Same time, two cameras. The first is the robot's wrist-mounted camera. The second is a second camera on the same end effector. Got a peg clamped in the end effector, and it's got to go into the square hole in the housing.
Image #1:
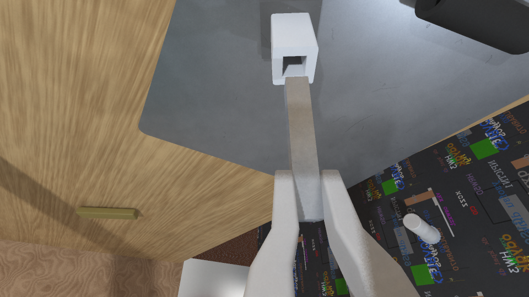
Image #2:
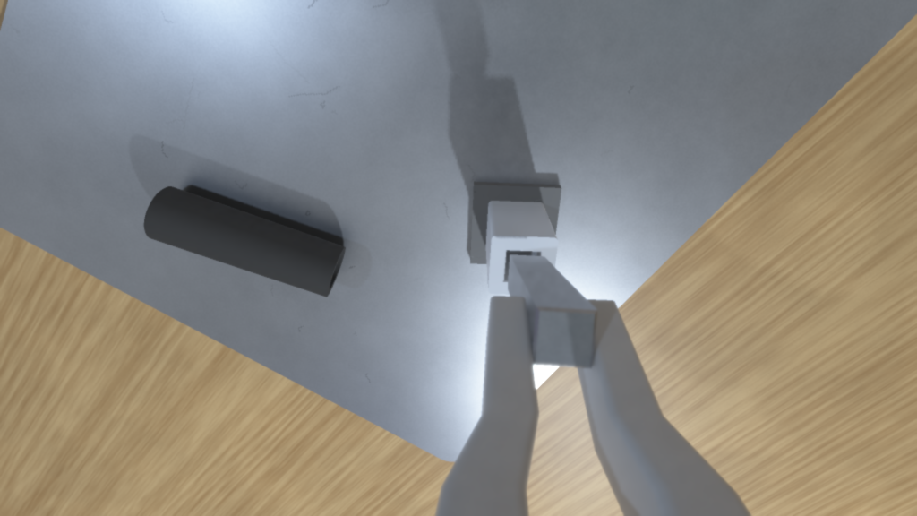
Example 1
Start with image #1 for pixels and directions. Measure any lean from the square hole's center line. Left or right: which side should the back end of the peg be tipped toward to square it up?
Right
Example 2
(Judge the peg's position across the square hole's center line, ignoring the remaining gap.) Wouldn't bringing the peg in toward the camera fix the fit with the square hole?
Yes
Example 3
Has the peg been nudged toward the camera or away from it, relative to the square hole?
Away from it
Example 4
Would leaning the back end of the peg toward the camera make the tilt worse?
No
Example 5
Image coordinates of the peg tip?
[295, 82]
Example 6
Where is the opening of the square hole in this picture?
[294, 66]
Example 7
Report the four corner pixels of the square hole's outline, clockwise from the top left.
[283, 56], [306, 56], [304, 76], [282, 76]
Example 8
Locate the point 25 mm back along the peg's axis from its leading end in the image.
[299, 125]
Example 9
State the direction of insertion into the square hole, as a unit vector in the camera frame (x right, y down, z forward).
[-0.01, -0.80, 0.60]
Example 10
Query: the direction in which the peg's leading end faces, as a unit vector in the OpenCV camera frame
[-0.03, -0.94, 0.35]
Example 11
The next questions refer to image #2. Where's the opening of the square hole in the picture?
[522, 266]
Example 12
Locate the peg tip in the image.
[525, 272]
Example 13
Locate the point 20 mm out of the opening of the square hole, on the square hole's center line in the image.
[528, 294]
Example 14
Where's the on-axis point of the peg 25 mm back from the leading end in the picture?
[535, 288]
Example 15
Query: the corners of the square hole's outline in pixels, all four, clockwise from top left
[506, 250], [541, 251], [537, 282], [503, 281]
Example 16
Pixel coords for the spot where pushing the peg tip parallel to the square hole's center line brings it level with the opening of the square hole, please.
[522, 259]
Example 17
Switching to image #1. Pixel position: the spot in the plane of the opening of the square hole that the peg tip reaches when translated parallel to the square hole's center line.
[293, 71]
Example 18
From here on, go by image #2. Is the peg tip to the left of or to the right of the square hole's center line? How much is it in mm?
0.8 mm right
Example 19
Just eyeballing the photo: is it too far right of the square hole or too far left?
It's too far right.
